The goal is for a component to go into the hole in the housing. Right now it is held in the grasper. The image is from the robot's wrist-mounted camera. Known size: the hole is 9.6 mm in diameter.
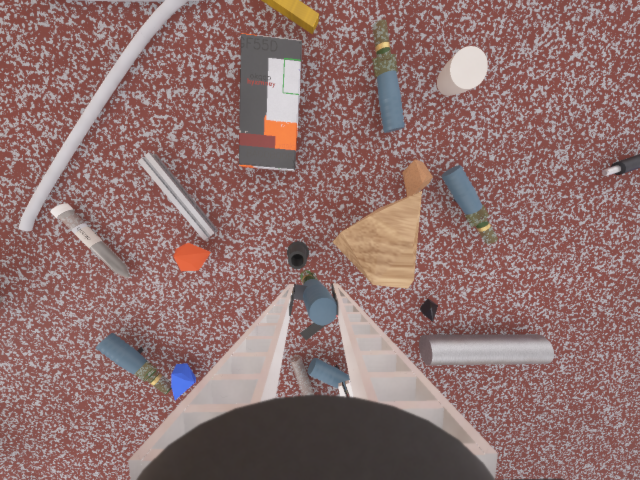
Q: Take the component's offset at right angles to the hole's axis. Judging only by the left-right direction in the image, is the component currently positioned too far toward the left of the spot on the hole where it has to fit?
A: No

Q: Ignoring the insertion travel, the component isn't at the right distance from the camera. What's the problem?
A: It's too far from the camera.

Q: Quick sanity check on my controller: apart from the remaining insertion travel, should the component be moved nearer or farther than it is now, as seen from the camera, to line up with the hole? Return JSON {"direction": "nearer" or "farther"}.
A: {"direction": "nearer"}

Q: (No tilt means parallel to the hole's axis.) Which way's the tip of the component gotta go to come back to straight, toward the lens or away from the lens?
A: Toward

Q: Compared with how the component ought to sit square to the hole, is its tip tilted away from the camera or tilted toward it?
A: Away from the camera

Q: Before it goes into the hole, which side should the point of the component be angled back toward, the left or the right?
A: It should be angled back toward the right.

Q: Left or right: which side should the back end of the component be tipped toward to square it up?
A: Left
